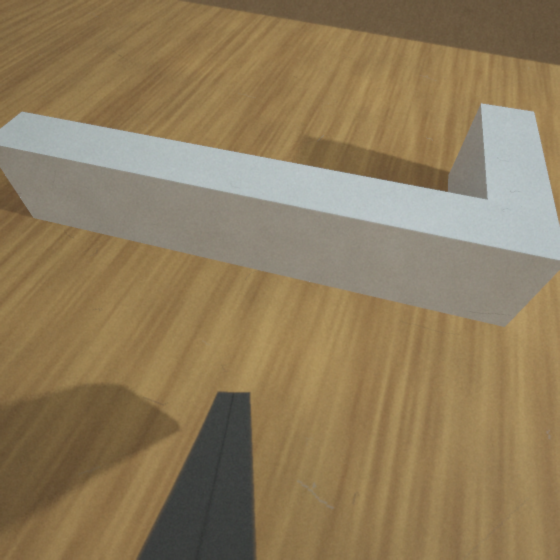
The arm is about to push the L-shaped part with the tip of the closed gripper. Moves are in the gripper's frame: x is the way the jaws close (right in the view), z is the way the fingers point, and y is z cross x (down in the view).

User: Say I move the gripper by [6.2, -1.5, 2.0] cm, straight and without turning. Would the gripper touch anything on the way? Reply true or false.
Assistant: false

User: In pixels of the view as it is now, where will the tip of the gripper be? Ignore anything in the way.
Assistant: [471, 322]
